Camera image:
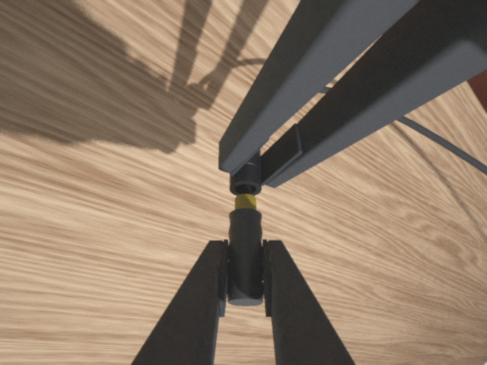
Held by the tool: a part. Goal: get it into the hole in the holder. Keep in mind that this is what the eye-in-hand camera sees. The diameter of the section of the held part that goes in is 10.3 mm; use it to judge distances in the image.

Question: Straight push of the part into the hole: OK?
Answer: Yes. It's lined up and straight, so slide it straight in.
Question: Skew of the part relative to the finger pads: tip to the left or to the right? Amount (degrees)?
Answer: 0 degrees
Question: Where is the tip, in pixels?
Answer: (245, 198)
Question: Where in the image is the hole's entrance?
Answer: (245, 189)
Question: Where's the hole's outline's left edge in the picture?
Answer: (234, 189)
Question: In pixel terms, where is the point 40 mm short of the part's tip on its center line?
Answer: (245, 282)
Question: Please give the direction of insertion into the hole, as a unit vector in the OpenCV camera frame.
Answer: [0.00, -0.85, 0.52]
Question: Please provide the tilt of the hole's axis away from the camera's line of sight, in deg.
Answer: 60 degrees
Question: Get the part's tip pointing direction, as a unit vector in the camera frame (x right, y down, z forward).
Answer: [0.00, -0.85, 0.52]
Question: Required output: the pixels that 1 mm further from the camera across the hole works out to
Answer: 1.0
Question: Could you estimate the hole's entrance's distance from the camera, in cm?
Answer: 16.4 cm
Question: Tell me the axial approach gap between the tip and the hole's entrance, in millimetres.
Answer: 5.1 mm
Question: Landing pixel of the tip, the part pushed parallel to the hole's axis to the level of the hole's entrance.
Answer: (245, 189)
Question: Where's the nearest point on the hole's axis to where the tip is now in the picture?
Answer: (245, 198)
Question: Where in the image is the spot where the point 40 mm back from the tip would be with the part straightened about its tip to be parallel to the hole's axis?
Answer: (245, 282)
